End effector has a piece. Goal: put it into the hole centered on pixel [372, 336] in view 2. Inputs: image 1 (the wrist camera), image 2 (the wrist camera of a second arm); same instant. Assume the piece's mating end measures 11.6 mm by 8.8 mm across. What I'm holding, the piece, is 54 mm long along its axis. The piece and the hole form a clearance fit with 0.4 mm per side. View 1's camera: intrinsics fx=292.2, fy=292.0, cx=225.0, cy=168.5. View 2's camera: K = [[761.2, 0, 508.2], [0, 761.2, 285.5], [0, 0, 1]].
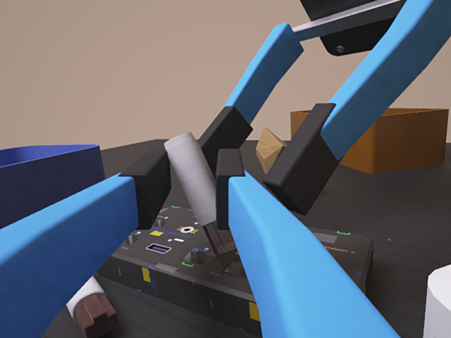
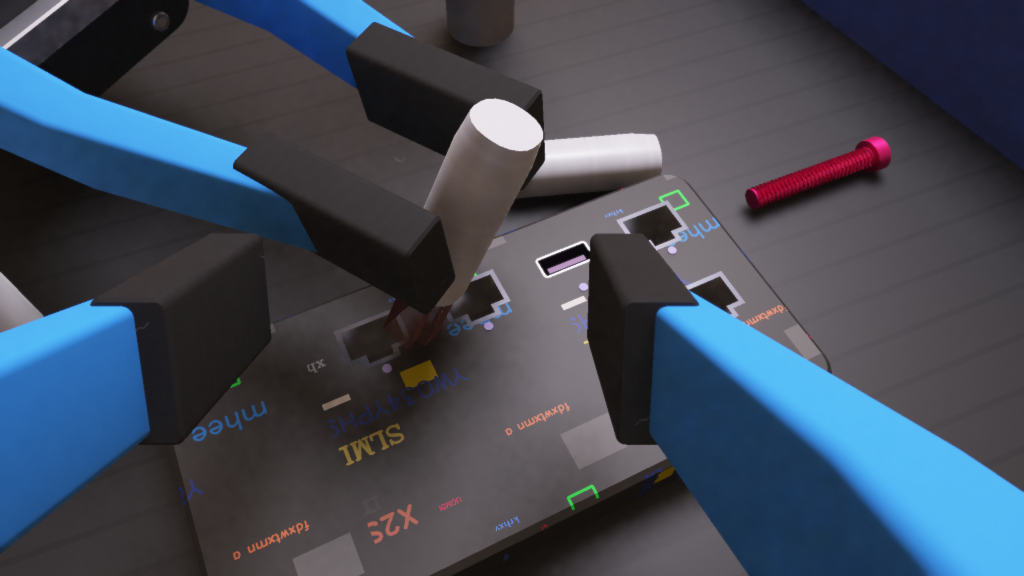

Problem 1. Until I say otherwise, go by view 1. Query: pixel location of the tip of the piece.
(229, 250)

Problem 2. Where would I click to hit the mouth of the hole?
(241, 270)

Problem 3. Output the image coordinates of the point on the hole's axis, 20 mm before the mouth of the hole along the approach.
(237, 226)

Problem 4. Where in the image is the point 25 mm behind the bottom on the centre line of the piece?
(205, 198)

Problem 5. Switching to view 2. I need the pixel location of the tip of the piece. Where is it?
(409, 325)

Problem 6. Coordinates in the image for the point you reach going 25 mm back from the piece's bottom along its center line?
(448, 245)

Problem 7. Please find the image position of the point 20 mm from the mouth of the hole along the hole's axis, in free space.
(358, 286)

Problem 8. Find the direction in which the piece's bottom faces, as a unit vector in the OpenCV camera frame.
[-0.38, 0.64, 0.67]

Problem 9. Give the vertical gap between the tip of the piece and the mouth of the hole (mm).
5.5 mm

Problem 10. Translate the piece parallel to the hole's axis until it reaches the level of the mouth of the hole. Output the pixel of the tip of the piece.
(412, 337)

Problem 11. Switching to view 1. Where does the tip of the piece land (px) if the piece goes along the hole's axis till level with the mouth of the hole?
(230, 261)

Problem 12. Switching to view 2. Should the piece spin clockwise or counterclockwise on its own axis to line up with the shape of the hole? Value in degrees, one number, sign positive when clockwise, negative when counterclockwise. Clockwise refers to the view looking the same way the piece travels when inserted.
31

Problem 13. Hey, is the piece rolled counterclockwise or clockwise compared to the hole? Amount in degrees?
Counterclockwise, 31°

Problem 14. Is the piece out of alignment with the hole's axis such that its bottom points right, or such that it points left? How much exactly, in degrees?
Left, 24°

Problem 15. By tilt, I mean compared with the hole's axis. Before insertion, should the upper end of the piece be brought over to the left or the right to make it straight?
left

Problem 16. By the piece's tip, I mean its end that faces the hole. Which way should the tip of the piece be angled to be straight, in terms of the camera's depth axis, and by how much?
Away from the camera, 4°

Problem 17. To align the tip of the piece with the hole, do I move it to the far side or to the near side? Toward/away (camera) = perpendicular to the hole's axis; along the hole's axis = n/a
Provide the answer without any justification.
Far side

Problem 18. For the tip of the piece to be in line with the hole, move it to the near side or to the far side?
Far side

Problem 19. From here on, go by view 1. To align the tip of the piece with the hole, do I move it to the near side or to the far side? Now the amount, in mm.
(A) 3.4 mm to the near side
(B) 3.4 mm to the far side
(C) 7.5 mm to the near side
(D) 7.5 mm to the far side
C

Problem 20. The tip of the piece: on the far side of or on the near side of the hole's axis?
Far side
